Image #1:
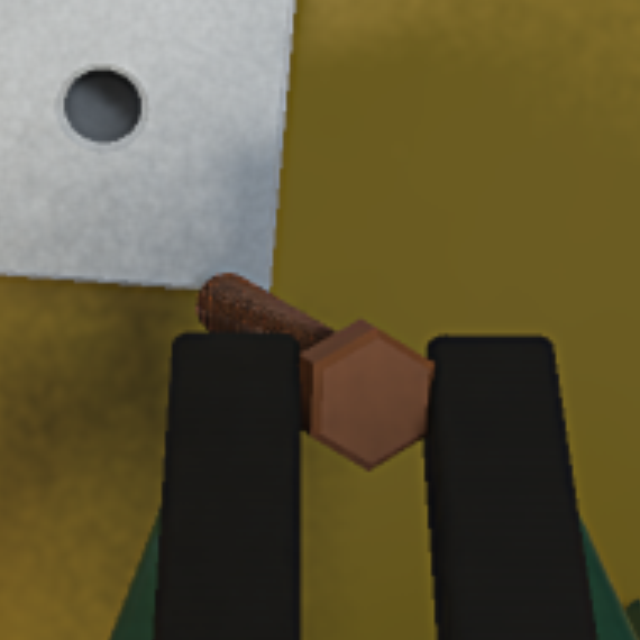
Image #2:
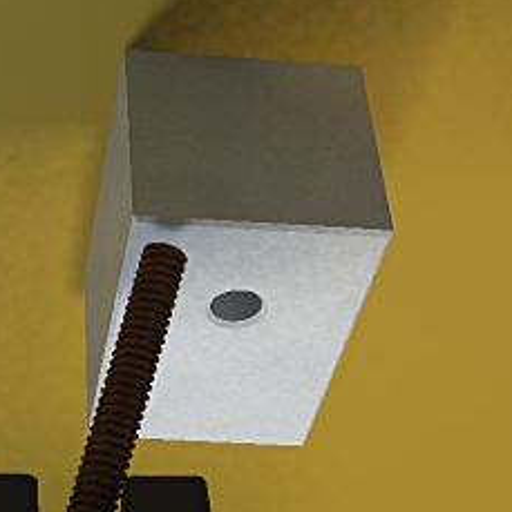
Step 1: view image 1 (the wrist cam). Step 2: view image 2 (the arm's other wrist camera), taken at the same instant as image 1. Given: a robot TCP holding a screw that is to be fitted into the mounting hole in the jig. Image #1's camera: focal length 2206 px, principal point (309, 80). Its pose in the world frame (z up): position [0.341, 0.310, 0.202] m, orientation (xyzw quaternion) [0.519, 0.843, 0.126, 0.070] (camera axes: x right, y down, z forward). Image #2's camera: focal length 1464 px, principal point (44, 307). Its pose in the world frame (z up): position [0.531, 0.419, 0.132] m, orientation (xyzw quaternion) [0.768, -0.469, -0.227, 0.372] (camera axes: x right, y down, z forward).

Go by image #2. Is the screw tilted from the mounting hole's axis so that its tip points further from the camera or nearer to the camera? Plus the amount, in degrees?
9.9° nearer
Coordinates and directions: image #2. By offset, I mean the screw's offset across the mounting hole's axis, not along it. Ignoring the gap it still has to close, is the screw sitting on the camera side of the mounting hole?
Yes
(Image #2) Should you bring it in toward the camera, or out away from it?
Out away from it
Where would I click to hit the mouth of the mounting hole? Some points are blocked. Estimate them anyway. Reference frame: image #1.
(102, 108)
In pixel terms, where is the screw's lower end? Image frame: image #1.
(225, 303)
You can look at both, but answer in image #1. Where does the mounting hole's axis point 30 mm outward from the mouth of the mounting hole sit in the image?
(73, 221)
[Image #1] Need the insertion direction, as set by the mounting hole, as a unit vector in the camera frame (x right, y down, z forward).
[-0.01, -0.29, 0.96]
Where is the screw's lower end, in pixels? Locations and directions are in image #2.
(165, 253)
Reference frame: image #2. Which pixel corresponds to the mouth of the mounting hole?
(236, 309)
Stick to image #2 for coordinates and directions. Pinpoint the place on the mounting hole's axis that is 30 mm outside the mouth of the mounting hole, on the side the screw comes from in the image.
(256, 496)
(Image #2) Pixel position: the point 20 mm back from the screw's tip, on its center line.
(125, 392)
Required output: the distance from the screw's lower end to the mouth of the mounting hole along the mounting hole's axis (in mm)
4.6
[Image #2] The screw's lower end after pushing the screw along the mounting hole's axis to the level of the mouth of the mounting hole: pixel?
(163, 225)
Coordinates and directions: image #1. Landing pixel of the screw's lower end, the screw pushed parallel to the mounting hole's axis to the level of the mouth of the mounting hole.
(226, 284)
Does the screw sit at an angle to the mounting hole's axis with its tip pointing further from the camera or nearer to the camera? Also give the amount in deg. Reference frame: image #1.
14.7° further
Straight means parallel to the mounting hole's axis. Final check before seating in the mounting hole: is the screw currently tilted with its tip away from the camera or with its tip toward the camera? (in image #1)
It is tilted with its tip 14.7° away from the camera.
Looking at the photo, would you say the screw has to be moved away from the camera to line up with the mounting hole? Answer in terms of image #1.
No
